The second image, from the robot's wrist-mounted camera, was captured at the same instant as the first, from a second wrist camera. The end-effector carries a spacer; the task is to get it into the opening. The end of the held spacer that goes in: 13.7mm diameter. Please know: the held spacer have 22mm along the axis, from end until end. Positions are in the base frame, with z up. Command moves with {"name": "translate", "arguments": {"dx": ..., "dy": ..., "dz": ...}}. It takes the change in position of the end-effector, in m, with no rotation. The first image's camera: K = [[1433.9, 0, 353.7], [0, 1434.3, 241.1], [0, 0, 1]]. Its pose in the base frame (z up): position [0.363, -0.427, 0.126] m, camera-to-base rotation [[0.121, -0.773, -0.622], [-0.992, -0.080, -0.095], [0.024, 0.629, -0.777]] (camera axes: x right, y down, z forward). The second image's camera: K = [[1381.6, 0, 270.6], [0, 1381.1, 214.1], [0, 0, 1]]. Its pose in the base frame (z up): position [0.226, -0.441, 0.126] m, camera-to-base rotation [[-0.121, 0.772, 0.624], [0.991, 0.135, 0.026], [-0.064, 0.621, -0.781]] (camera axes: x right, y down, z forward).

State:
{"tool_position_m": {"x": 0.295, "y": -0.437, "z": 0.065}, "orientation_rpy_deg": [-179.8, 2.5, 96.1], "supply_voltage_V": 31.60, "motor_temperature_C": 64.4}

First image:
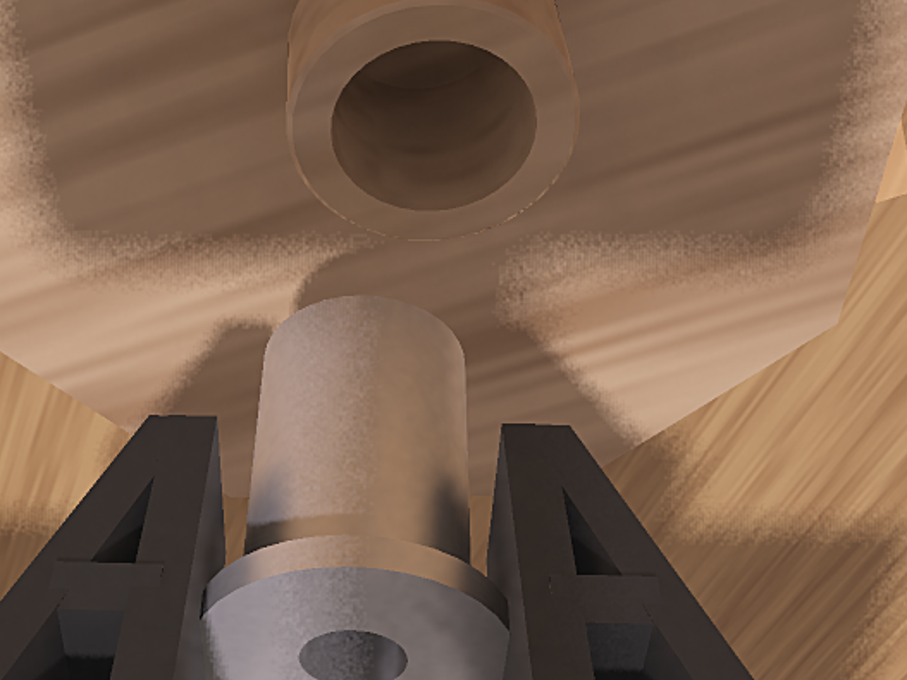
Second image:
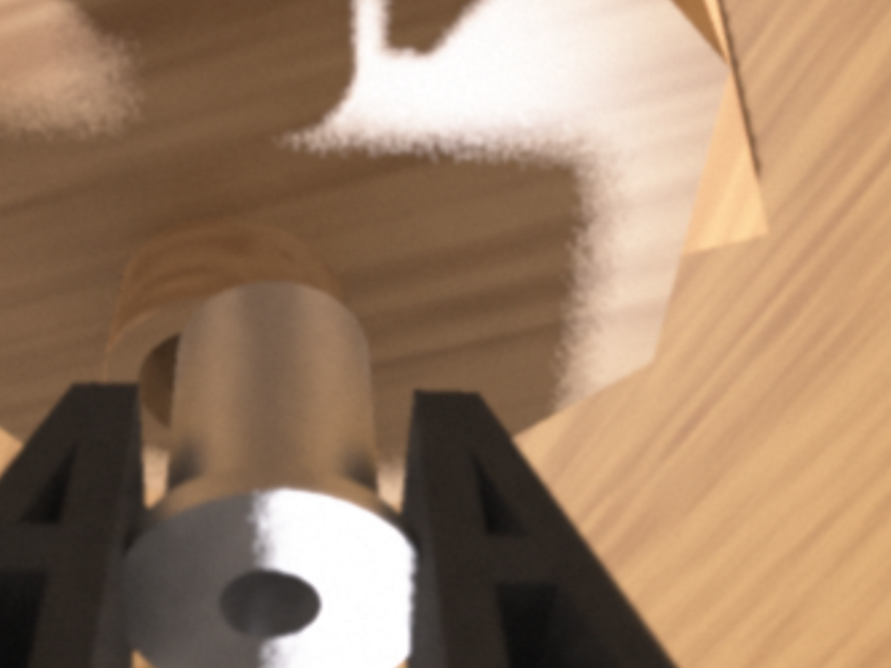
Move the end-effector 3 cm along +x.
{"name": "translate", "arguments": {"dx": 0.030, "dy": 0.000, "dz": 0.000}}
